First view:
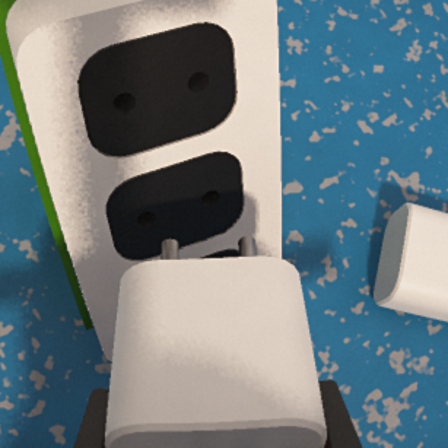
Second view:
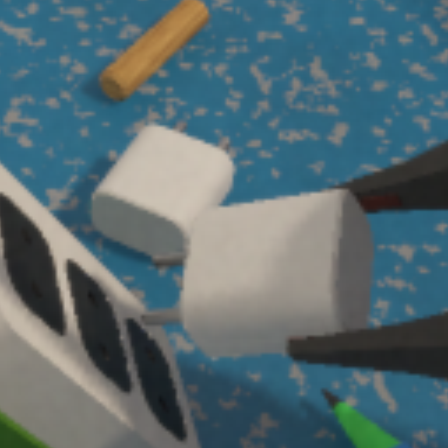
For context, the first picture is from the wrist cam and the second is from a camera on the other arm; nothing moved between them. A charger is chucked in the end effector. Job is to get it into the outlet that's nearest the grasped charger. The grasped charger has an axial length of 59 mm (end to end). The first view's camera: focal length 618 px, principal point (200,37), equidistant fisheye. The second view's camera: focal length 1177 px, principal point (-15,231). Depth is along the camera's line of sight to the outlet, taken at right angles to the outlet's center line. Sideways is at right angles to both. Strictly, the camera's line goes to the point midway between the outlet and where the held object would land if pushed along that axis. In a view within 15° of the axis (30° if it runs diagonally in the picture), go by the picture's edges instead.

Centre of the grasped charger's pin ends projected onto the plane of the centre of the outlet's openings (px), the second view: (92,316)
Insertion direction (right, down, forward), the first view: [-0.38, -0.39, 0.84]
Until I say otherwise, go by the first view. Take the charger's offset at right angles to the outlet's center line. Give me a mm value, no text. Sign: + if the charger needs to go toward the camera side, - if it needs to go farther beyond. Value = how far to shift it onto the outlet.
-3.2
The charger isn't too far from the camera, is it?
No, it isn't.
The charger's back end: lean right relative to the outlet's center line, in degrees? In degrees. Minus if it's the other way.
-20
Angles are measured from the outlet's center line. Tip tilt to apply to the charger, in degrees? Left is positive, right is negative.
+20°
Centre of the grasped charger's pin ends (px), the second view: (149,289)
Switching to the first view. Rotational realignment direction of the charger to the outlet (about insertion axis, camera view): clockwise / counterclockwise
counterclockwise
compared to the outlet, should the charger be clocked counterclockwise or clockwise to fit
counterclockwise
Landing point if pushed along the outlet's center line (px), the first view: (181,197)
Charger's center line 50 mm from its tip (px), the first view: (215,419)
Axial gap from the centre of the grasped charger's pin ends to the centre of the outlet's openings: 18.9 mm
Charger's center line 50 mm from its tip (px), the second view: (321,270)
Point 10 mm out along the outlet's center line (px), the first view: (192,231)
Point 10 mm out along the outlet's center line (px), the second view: (128,311)
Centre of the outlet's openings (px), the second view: (98,325)
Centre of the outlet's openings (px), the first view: (178,209)
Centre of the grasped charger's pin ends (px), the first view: (208,242)
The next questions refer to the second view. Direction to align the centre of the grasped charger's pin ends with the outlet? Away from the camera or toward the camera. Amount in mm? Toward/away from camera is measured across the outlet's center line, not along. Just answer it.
Away, 2.2 mm
